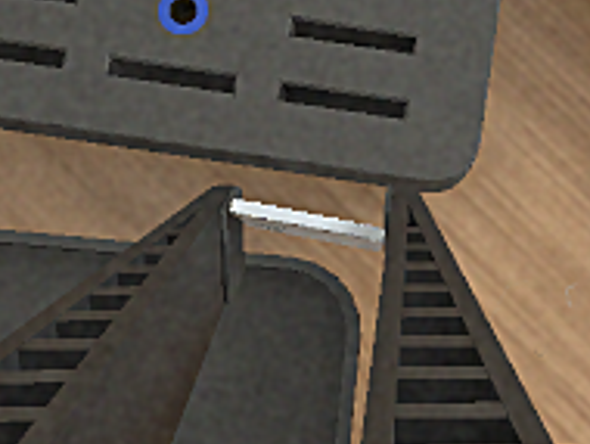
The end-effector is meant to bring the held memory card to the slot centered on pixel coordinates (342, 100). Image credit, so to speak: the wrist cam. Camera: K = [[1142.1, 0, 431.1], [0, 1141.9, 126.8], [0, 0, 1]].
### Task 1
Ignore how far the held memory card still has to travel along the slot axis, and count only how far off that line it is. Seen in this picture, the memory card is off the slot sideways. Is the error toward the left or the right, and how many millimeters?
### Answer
Toward the left, 3.6 mm
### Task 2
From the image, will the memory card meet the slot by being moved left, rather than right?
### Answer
No
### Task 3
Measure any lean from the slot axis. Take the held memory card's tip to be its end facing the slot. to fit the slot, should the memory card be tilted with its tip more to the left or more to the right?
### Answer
right
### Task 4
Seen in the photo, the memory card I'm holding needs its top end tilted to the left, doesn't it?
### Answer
Yes
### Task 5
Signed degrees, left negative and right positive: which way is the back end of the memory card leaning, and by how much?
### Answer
+2°
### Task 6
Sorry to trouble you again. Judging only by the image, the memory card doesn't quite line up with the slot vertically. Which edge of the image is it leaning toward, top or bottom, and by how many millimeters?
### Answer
Bottom, 27.5 mm
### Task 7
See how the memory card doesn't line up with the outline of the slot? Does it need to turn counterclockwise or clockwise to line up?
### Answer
counterclockwise
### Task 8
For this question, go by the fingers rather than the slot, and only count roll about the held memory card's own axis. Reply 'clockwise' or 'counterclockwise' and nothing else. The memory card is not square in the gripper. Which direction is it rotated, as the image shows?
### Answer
clockwise
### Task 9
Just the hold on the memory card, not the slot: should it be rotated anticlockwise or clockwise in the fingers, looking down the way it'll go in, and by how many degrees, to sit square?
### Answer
Anticlockwise, 11°
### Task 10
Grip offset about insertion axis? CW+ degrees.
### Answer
+11°
